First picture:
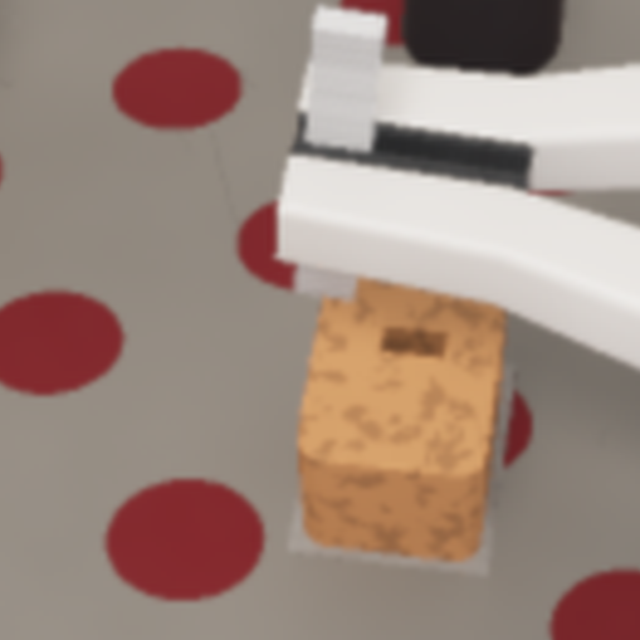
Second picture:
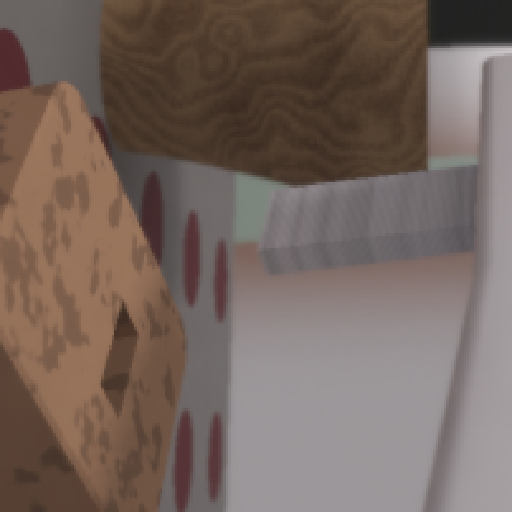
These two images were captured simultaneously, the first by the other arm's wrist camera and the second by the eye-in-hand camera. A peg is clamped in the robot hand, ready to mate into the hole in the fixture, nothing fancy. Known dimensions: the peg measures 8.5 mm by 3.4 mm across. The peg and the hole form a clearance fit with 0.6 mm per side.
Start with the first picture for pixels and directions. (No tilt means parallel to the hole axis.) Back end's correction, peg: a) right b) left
b

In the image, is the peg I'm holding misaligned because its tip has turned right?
No

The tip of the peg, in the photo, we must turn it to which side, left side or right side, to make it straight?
right

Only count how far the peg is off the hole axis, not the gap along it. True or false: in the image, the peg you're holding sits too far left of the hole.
True

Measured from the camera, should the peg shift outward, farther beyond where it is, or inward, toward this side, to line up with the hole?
Inward

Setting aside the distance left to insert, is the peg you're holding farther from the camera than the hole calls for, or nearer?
Farther

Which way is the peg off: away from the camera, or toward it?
away
